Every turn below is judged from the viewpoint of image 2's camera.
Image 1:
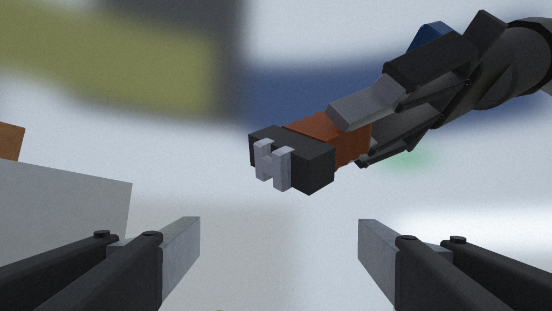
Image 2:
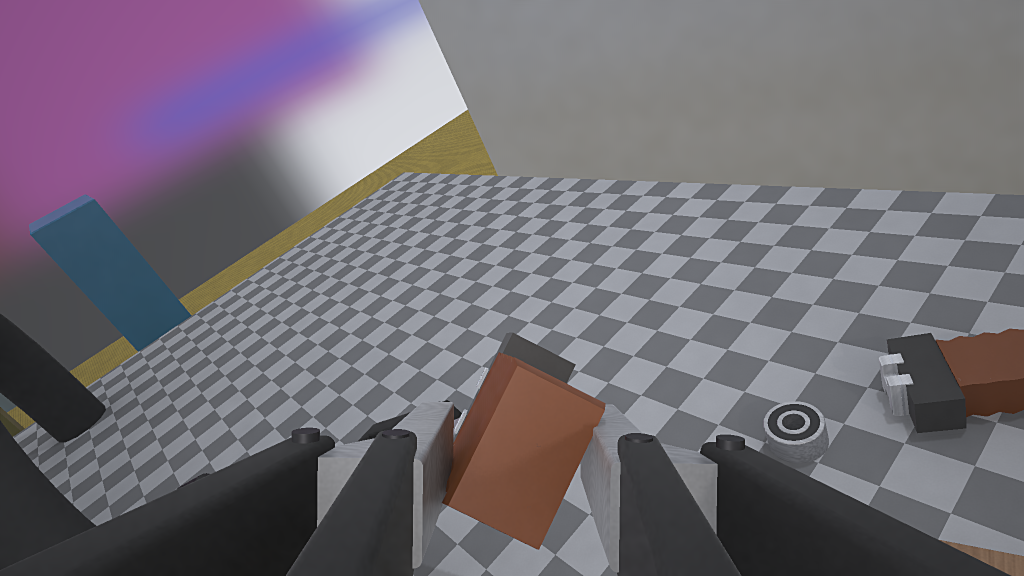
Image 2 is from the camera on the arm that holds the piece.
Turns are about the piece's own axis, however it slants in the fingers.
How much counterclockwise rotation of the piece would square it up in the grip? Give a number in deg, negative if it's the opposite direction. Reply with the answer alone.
26
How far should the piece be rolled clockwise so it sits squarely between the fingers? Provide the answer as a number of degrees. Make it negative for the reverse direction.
-26
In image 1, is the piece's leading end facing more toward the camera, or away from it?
Toward
